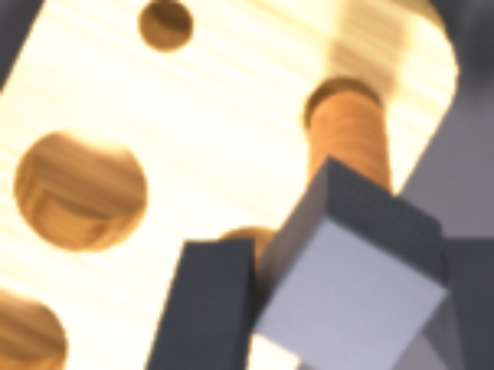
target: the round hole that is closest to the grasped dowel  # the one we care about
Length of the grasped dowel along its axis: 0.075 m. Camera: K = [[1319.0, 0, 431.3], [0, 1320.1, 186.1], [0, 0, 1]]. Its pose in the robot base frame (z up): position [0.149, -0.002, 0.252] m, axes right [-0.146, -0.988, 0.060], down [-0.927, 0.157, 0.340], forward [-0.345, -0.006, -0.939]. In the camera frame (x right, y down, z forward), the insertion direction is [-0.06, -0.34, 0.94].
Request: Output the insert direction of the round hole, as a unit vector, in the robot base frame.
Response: [0.00, 0.00, -1.00]

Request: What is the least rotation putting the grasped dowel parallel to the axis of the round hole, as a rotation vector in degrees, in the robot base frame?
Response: [0, 0, 0]

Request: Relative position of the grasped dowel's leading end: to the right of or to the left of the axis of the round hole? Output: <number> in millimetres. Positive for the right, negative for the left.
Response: 1

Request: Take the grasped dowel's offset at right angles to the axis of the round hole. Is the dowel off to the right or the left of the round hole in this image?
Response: The right
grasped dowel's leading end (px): [348, 129]
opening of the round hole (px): [343, 117]
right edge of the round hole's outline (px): [382, 117]
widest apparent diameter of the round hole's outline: 80 px
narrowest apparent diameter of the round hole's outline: 76 px
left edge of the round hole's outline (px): [303, 116]
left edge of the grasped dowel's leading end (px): [309, 129]
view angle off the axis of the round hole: 17°
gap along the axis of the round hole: 5 mm
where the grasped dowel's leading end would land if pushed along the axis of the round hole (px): [348, 120]
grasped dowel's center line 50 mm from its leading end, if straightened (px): [349, 234]
